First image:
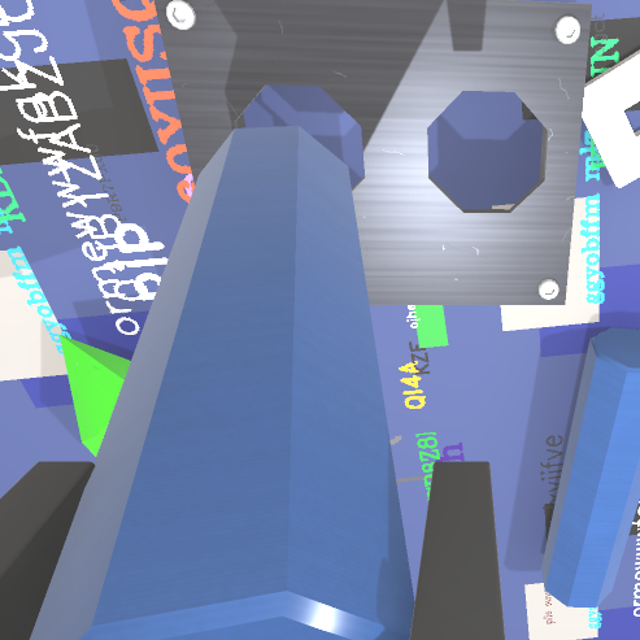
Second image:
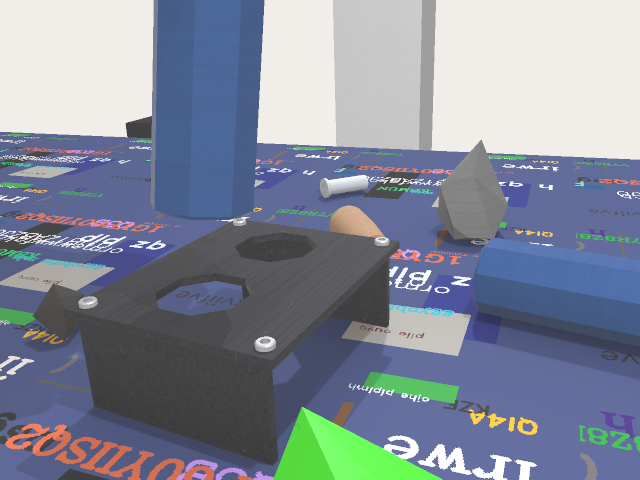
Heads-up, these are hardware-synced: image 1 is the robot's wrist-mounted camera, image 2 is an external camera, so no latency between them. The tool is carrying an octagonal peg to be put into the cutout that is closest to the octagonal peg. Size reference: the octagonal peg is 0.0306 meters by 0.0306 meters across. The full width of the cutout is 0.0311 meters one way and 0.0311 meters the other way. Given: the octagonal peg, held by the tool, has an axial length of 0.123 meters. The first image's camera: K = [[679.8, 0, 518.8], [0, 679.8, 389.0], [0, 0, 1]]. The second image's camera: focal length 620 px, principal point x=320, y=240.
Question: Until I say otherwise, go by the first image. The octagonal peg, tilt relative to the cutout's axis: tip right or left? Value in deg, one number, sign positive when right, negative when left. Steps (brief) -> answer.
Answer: Tip at x=280, y=196
50 mm back along its center line: x=272, y=305
If it were straight, that would be at x=218, y=296
The difference has a component of 49.5 px right
At about 6.32 px/mm, that's 49.5 / 6.32 = 7.8 mm
Its back end leans asin(7.8 / 50) = 9° that way, so its tip points left
So: -9

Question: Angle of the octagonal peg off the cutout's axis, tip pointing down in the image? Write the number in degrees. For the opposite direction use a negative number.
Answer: -3

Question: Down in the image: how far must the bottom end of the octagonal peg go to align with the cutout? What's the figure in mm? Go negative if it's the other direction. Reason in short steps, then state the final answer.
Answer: Tip at x=280, y=196, cutout at x=301, y=151
Gap along the axis ≈ 29.2 mm
Pushed straight in, it lands at x=303, y=160
Its miss has a component of 9.8 px down in the image
Scale that way ≈ 4.05 px/mm
Offset = 9.8 / 4.05 = 2.4 mm
So: -2.4

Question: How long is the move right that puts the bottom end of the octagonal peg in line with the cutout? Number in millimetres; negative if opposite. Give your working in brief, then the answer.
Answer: Tip at x=280, y=196, cutout at x=301, y=151
Gap along the axis ≈ 29.2 mm
Pushed straight in, it lands at x=303, y=160
Its miss has a component of 0.7 px right
Scale that way ≈ 3.98 px/mm
Offset = 0.7 / 3.98 = 0.2 mm
So: -0.2
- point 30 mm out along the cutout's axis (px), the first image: x=277, y=187
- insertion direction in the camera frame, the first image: [-0.09, -0.55, 0.83]
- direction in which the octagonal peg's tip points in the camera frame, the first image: [-0.25, -0.58, 0.78]
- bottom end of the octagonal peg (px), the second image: x=201, y=210
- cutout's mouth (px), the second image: x=203, y=292
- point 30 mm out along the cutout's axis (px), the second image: x=194, y=207
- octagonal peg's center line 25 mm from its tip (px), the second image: x=204, y=131
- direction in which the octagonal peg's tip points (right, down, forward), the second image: [-0.08, 0.97, 0.23]
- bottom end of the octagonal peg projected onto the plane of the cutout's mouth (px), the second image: x=210, y=293

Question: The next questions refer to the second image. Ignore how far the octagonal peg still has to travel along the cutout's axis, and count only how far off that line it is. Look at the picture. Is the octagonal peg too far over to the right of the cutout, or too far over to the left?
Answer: right

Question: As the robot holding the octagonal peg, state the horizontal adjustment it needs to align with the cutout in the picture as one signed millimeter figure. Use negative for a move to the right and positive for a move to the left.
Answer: +2.0 mm

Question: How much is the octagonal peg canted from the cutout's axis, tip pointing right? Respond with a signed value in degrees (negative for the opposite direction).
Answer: -8

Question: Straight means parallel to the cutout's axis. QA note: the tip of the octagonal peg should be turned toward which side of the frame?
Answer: Right
